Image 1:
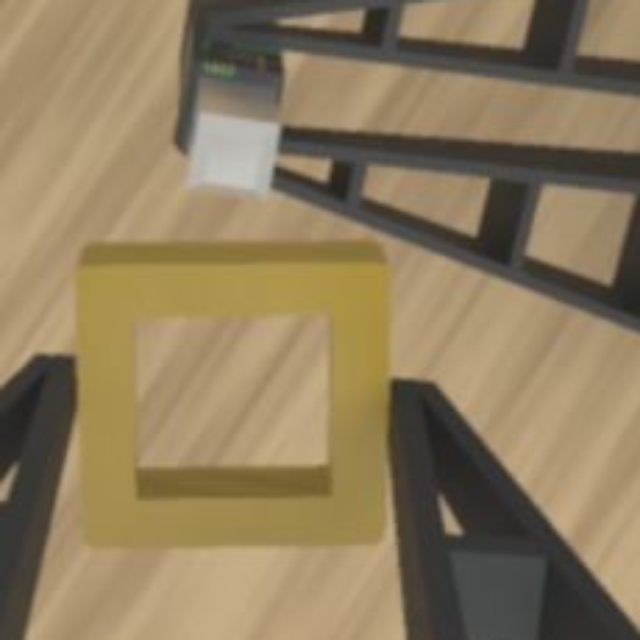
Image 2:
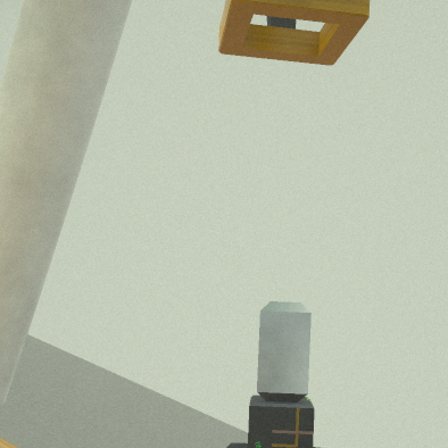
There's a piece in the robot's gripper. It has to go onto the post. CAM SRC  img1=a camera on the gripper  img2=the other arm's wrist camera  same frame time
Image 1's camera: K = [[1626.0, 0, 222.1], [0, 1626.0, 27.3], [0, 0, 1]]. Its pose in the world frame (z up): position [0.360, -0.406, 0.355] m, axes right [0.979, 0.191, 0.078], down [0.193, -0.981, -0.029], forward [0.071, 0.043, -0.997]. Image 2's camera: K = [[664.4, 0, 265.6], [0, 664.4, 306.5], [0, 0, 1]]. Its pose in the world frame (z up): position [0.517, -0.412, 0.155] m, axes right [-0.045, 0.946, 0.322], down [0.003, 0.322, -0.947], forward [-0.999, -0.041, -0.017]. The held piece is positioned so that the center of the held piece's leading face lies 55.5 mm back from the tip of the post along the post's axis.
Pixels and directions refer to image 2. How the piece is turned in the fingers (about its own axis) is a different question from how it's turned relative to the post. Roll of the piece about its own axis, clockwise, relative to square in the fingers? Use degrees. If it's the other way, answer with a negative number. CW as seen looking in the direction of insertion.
-4
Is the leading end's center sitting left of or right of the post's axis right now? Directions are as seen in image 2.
Left
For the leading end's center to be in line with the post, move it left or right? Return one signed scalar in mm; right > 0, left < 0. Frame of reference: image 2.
2
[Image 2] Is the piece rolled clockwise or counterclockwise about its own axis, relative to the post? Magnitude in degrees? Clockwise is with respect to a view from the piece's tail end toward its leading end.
10 degrees counterclockwise
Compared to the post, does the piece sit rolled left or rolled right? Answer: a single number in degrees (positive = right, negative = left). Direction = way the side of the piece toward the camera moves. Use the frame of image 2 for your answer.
10
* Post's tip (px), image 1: [233, 162]
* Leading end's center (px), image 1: [232, 379]
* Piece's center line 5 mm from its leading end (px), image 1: [233, 405]
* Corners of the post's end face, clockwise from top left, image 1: [212, 135], [262, 142], [254, 189], [204, 182]
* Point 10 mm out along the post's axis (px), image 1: [235, 190]
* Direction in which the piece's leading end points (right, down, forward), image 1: [-0.01, -0.25, 0.97]
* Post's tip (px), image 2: [285, 302]
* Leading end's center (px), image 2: [288, 36]
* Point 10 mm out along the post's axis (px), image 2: [287, 254]
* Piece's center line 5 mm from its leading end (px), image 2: [289, 13]
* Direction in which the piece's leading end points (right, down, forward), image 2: [-0.04, 1.00, 0.00]
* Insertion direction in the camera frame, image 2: [-0.04, 1.00, 0.00]
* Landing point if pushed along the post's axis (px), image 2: [277, 301]
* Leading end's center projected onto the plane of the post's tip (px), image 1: [224, 174]
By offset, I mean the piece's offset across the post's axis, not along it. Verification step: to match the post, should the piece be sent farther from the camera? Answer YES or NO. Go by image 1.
NO
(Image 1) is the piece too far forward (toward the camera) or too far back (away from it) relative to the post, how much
too far back, 1 mm
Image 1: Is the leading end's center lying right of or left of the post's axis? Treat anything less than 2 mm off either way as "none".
none
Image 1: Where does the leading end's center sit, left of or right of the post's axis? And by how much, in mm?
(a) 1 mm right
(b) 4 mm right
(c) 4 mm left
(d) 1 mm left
d
